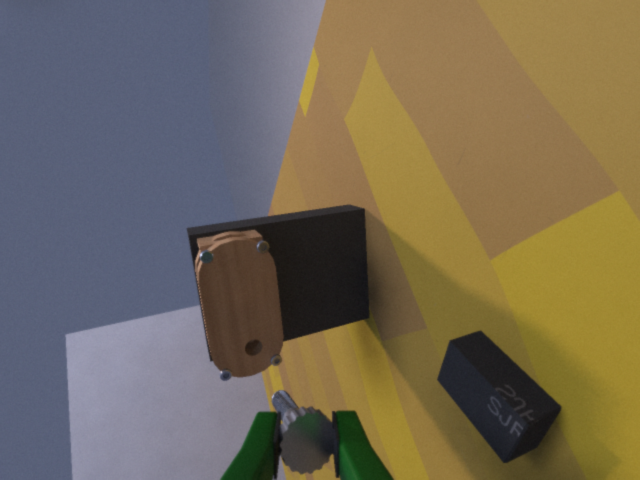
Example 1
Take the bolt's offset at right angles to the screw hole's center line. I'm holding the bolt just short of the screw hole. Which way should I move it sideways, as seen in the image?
Left.

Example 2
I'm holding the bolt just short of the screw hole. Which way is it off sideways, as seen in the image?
Right.

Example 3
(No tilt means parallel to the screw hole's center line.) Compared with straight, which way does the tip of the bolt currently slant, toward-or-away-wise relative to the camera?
Away from the camera

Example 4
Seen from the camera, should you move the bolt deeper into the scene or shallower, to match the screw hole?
Shallower
